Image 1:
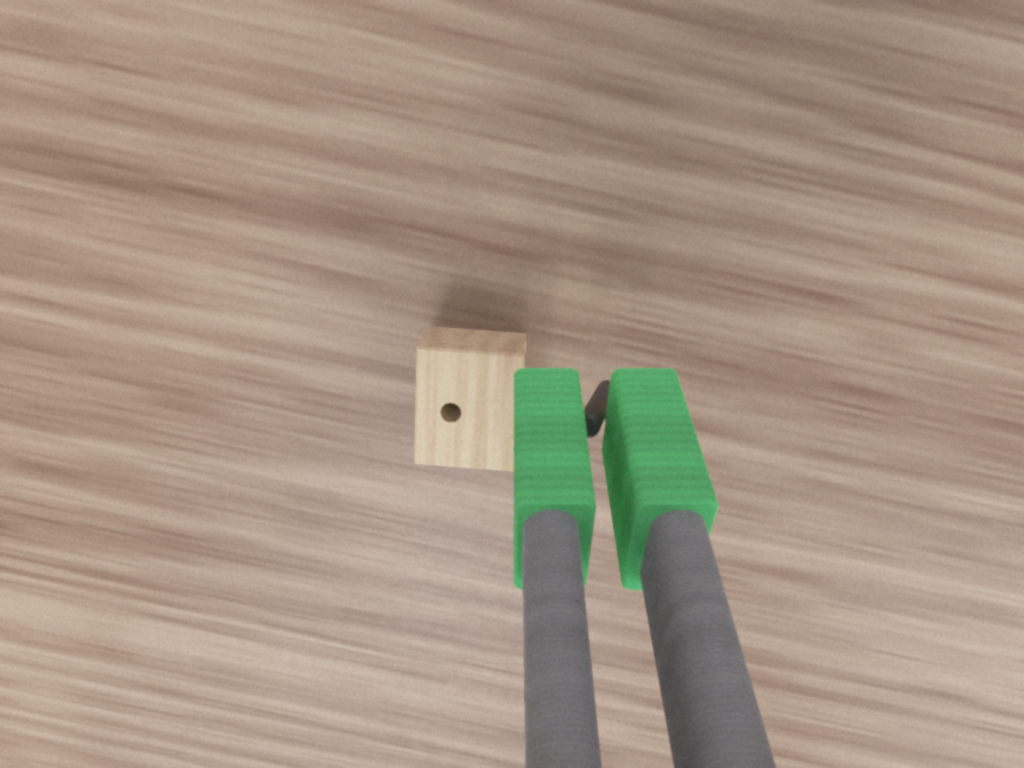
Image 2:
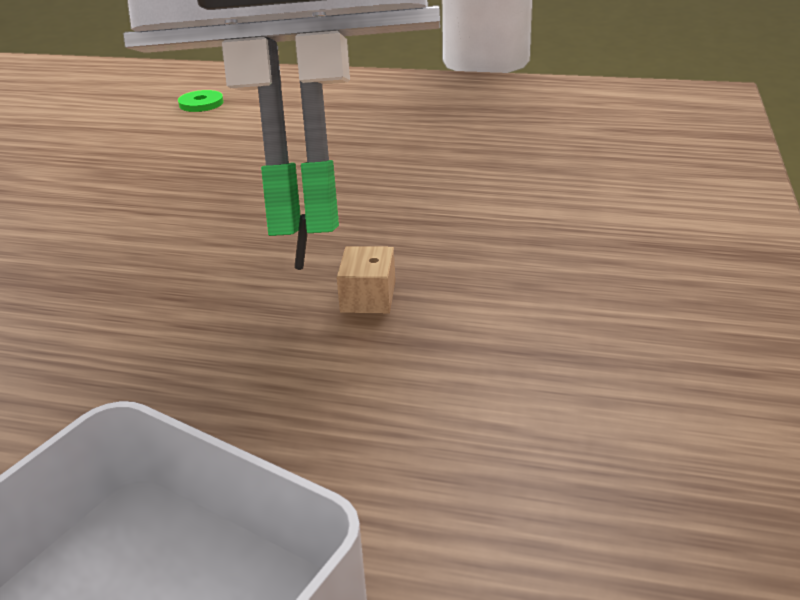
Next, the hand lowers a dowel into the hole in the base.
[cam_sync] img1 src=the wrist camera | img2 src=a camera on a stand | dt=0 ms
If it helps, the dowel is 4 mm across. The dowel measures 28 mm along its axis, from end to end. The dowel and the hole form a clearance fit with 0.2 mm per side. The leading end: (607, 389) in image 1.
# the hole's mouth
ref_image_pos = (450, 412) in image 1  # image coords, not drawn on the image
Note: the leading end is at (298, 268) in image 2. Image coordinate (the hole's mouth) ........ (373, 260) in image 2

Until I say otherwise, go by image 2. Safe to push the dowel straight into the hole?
No. Tilt the dowel's tail end 11° to the left and 6° further from the camera, pivoting on its leading end. Shift the dowel 33.0 mm to the right and 1.4 mm further from the camera. Then slide it straight in.
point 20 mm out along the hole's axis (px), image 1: (435, 451)
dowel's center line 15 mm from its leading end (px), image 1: (597, 407)
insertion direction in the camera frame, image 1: [0.05, -0.30, 0.95]
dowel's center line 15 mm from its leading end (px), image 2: (302, 240)
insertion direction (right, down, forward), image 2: [0.04, 0.84, 0.55]
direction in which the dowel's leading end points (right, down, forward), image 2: [-0.17, 0.77, 0.61]
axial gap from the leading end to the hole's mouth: 0.5 mm
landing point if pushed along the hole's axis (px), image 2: (298, 268)
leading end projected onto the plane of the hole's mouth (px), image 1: (607, 388)
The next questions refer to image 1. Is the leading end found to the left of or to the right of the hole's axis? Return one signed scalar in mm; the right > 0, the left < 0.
32.1
